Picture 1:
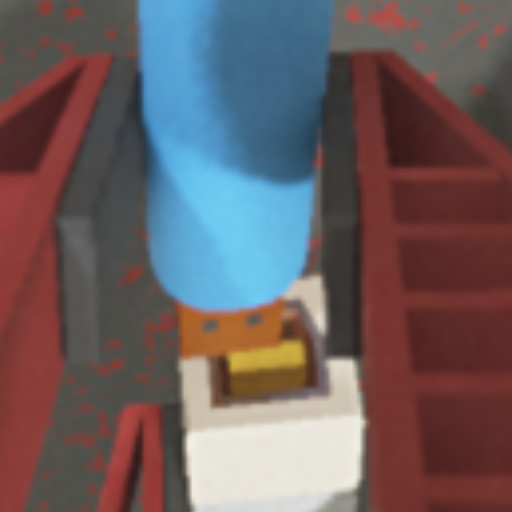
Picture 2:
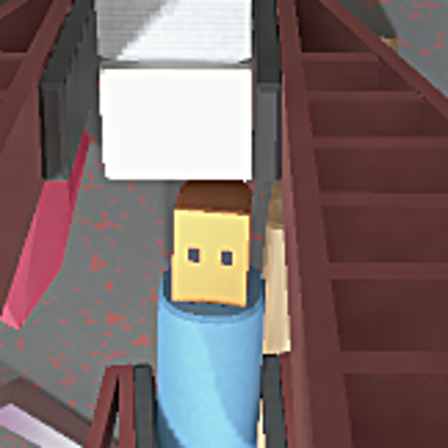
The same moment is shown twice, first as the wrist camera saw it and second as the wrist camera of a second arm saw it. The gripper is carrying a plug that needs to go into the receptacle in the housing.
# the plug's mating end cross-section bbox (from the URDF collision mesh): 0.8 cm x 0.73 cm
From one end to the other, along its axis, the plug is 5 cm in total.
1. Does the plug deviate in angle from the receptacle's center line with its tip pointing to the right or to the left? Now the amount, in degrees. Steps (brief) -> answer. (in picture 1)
Tip at [224, 313]
30 mm back along its center line: [231, 112]
If it were straight, that would be at [213, 90]
The difference has a component of 17.3 px to the right
At about 14.46 px/mm, that's 17.3 / 14.46 = 1.2 mm
Its rear end leans asin(1.2 / 30) = 2° that way, so its tip points to the left
Answer: left, 2 deg
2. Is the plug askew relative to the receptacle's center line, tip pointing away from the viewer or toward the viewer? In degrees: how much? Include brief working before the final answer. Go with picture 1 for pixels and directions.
If it were straight, the plug would be seen about 30° from end-on
It's seen about 26° from end-on
Its rear end leans 30 - 26 = 4° toward the viewer, so its tip points away from the viewer
Answer: away, 4 deg
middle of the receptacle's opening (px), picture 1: [266, 351]
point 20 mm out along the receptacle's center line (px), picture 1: [264, 220]
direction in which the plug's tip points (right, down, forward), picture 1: [-0.05, 0.64, 0.76]
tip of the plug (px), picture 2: [215, 192]
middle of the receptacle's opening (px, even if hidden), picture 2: [183, 142]
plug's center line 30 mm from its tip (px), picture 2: [208, 413]
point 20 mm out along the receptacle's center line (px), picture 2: [186, 291]
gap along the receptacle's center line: 6.5 mm
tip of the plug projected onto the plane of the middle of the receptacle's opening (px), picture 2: [215, 141]
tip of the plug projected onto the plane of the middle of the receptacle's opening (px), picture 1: [226, 352]
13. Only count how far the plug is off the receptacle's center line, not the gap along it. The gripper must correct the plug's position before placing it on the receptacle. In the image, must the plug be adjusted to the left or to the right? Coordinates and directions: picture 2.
To the left
